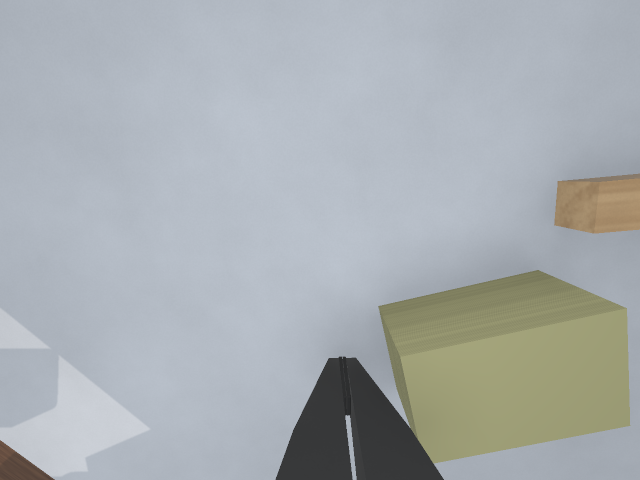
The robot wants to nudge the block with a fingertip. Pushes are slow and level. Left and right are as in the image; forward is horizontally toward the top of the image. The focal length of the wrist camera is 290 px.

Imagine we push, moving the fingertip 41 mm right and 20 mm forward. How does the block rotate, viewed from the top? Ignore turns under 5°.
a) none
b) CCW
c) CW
c
